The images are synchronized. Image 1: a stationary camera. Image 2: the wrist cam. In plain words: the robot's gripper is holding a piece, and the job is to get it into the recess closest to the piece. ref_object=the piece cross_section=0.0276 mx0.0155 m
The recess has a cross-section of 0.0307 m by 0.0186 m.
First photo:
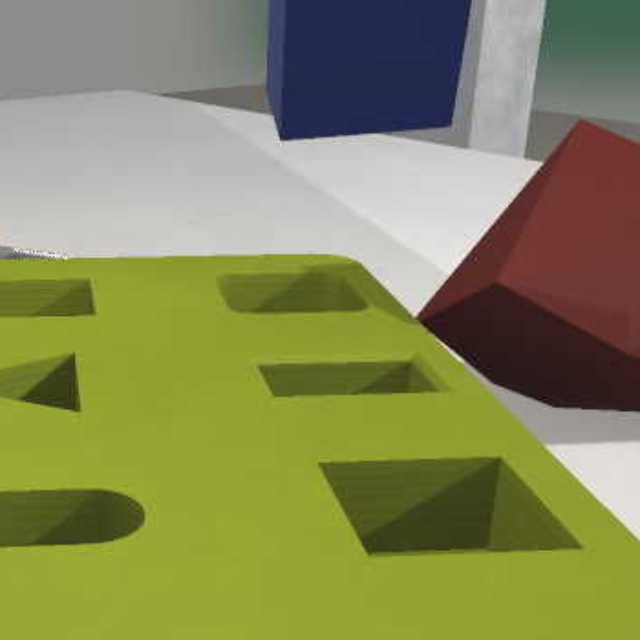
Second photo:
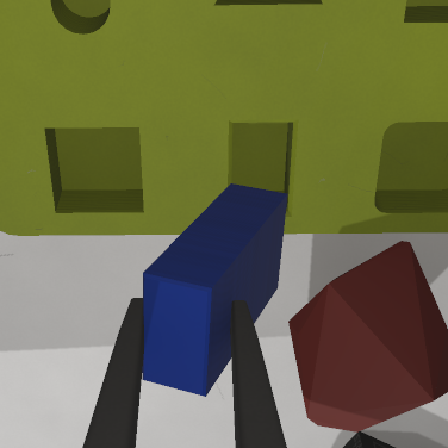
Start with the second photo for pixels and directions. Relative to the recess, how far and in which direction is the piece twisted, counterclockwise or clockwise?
It's twisted 2° clockwise.
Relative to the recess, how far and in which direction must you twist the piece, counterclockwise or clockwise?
Twist it 2° counterclockwise.
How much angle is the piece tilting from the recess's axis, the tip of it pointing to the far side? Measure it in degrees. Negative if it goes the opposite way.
9
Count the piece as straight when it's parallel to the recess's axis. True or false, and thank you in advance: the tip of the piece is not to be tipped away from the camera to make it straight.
True
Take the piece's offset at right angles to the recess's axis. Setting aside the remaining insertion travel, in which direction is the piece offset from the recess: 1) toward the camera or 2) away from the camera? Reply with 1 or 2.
1
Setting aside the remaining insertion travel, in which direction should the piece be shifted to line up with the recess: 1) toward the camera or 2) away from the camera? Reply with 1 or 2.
2
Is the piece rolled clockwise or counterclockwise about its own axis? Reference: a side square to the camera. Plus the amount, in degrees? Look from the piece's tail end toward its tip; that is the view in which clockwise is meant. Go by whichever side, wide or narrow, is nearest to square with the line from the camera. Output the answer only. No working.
counterclockwise, 30 degrees
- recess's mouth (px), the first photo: (347, 373)
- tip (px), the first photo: (355, 112)
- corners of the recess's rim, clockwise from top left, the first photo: (256, 358), (412, 354), (444, 389), (275, 394)
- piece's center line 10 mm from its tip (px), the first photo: (361, 55)
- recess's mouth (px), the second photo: (261, 170)
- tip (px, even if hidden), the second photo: (255, 236)
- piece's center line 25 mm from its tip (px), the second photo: (223, 275)
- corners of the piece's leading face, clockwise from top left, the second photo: (234, 185), (285, 194), (276, 284), (227, 273)
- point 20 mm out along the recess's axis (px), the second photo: (265, 199)
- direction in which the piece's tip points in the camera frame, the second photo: [0.38, -0.50, 0.78]
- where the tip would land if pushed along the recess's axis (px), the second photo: (247, 159)
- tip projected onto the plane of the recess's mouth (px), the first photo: (333, 382)
